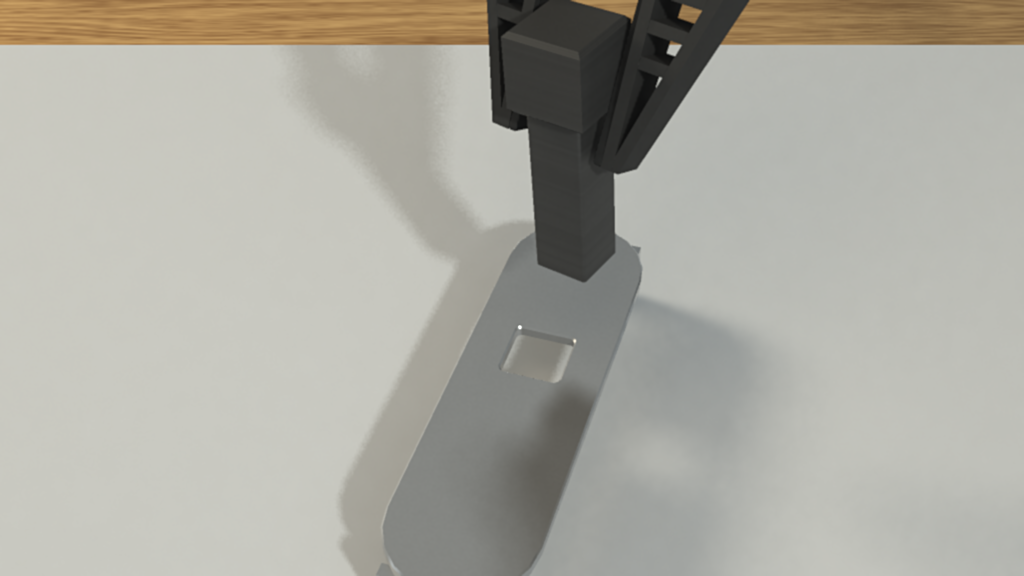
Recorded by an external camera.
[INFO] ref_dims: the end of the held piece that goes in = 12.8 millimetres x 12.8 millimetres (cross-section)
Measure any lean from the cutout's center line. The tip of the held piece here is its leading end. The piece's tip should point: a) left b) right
a

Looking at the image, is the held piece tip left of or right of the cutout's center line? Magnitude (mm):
right, 9 mm

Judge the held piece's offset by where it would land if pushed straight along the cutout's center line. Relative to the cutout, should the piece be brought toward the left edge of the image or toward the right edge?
It should be brought toward the left edge.

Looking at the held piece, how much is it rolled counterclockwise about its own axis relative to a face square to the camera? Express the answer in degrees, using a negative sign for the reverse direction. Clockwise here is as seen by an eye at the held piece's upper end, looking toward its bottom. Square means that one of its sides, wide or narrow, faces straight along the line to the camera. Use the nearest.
-35

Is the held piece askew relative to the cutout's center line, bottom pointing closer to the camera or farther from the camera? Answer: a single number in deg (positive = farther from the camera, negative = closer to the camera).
-4

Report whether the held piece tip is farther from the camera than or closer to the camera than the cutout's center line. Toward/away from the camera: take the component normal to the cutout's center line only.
farther

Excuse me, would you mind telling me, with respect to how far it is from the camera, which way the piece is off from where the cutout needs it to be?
Too far from the camera

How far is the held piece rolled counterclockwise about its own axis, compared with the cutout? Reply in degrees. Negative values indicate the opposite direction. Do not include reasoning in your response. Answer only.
-17

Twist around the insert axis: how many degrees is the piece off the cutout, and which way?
17°, clockwise

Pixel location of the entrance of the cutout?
(537, 353)

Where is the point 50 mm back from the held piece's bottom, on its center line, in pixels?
(567, 58)

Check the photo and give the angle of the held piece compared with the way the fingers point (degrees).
25 degrees

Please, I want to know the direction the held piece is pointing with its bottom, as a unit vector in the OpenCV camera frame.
[0.07, 0.76, 0.65]

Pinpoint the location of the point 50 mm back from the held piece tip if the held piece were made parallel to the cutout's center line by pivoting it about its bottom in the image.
(580, 67)

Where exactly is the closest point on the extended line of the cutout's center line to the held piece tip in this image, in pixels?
(536, 272)

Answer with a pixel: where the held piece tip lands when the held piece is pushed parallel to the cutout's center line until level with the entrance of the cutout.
(575, 339)
